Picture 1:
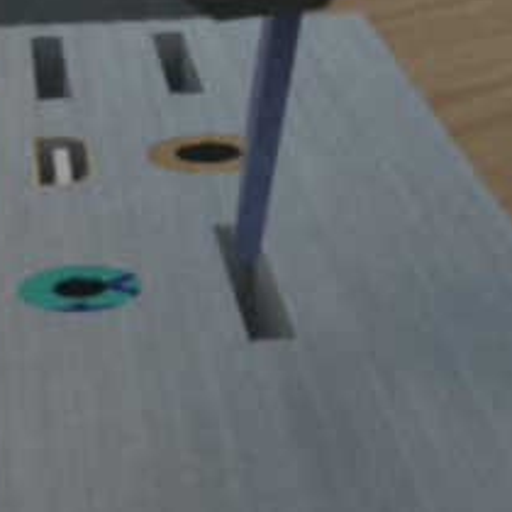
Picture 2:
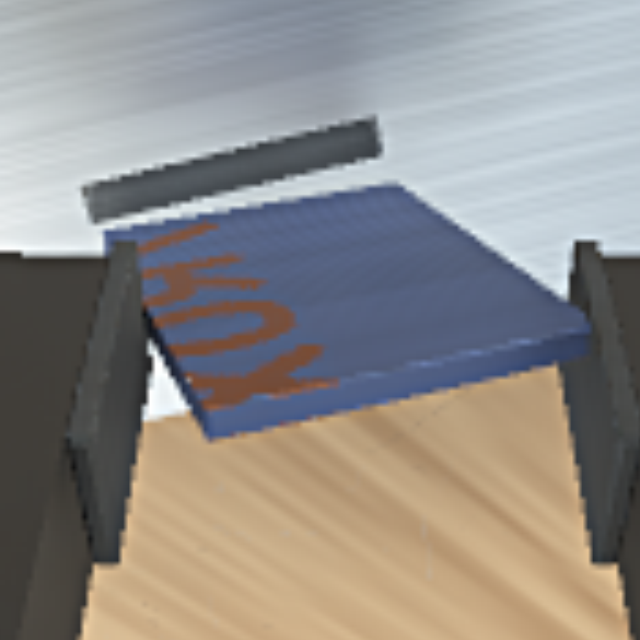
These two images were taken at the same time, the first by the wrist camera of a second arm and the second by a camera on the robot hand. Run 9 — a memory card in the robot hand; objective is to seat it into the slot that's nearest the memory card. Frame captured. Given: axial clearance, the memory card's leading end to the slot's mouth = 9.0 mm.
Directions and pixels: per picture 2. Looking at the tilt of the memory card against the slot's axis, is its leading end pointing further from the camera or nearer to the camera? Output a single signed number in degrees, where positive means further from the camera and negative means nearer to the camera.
8
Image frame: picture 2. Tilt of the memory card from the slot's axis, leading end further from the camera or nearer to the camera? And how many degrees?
8° further
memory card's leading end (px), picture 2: (253, 217)
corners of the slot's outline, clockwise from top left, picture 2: (79, 186), (376, 116), (384, 156), (91, 224)
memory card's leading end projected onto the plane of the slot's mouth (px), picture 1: (252, 282)
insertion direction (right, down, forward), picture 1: [0.00, 0.97, 0.24]
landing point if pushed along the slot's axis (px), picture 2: (244, 168)
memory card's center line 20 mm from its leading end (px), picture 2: (341, 307)
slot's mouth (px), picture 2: (232, 170)
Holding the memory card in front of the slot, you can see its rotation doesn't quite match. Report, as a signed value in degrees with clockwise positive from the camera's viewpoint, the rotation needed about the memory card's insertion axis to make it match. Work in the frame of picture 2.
-9 degrees
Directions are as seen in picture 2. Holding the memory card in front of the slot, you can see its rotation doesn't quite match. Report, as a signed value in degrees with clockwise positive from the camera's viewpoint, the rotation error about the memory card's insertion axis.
+9 degrees
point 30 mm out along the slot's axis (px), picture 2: (268, 371)
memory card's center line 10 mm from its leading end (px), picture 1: (270, 76)
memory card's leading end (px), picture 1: (252, 181)
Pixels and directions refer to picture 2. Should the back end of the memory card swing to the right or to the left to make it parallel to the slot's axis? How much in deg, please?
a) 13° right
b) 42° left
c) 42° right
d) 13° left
d
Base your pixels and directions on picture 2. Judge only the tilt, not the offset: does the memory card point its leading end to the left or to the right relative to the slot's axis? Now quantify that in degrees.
13° left
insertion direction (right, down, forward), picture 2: [-0.16, -0.47, 0.87]
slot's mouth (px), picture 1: (251, 278)
